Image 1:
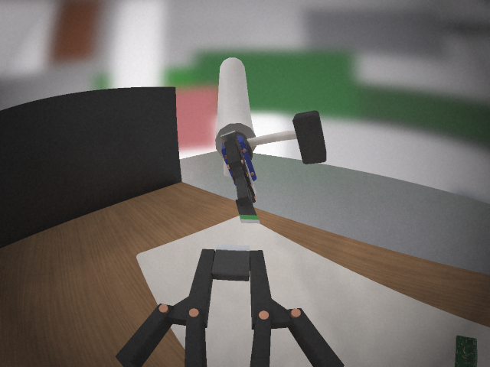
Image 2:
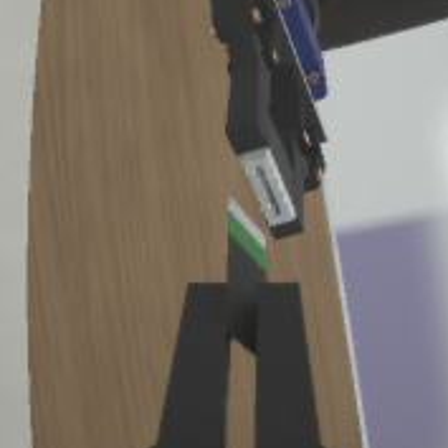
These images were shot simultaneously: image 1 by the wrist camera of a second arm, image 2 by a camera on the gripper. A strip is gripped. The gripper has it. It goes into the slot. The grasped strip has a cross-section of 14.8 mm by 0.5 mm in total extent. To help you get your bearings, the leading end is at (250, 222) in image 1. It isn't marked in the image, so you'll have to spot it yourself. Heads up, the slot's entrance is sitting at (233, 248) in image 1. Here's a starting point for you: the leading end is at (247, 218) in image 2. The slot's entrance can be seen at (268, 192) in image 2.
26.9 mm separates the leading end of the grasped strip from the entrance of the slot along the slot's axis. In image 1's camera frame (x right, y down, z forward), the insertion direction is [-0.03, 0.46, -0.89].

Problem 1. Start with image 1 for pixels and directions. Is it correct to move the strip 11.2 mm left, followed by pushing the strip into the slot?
Not yet. Swing the strip's back end 12° right, pivoting on its leading end. Twist it 10° clockwise, as seen from its back end. Then make that move, and guide it straight in.

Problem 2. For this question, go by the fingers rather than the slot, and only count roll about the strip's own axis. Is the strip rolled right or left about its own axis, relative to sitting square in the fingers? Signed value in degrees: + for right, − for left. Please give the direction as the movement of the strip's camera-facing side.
+29
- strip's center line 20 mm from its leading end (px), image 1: (245, 208)
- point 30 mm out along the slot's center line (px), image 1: (236, 220)
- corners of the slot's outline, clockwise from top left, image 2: (254, 168), (261, 166), (282, 215), (275, 217)
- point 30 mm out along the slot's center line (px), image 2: (264, 265)
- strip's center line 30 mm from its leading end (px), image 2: (247, 334)
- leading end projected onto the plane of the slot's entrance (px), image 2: (254, 157)
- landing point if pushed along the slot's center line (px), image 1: (250, 248)
